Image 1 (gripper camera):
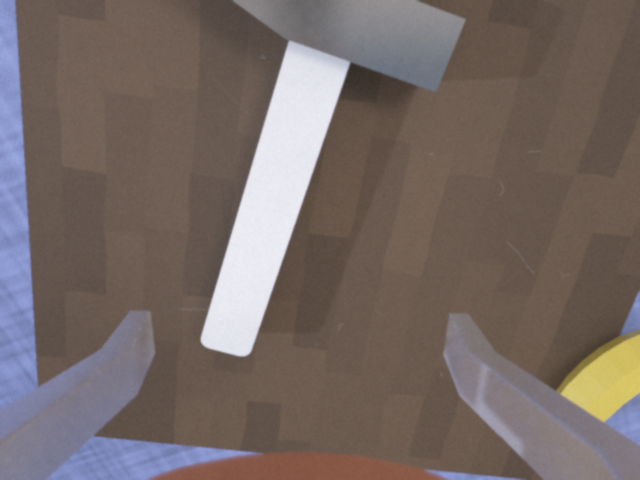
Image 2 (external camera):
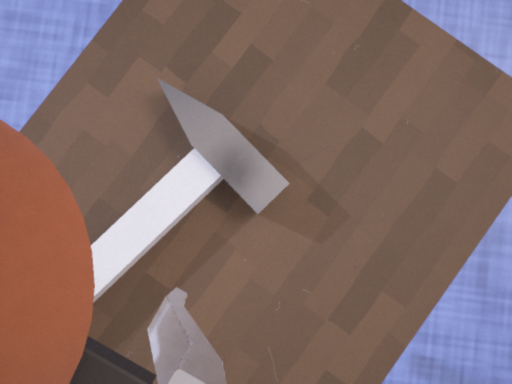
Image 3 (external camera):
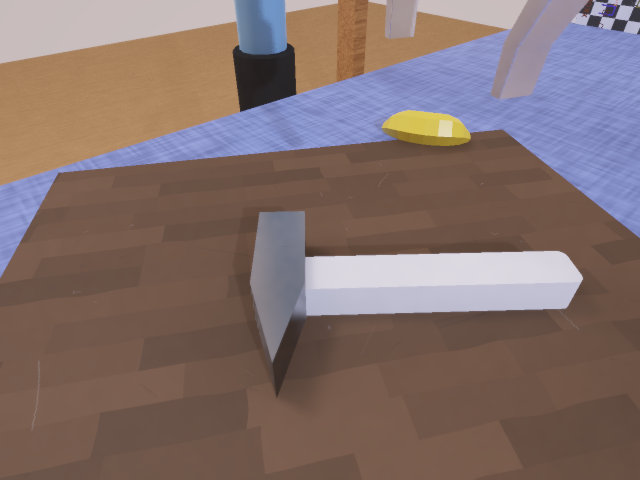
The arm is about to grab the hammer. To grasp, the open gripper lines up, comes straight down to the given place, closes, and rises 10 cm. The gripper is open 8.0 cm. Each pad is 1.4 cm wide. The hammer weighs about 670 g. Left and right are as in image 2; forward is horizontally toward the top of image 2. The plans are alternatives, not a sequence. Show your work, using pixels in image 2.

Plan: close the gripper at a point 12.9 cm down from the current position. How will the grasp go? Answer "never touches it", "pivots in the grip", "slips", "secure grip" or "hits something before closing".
Open fingertips: (111, 211) and (207, 264)
Their height above the table: 0.5 cm
Way in: clear.
The fingers overlap it by 1.7 cm from their tips.
Width at the pads: 2.8 cm
Once gripped, the pads press on it about 10° from head-on.
Weight: about 670 g
Center of mass: (219, 160), 7.4 cm horizontally from the middle of where it's gripped
That's more twist than the pads can resist.
Answer: pivots in the grip

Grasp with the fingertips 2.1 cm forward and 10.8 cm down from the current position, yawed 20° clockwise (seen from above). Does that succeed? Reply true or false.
Open fingertips: (115, 164) and (191, 253)
Their height above the table: 2.6 cm
Way in: clear.
Between the pads: nothing. They close 0.3 cm short of it.
Answer: false
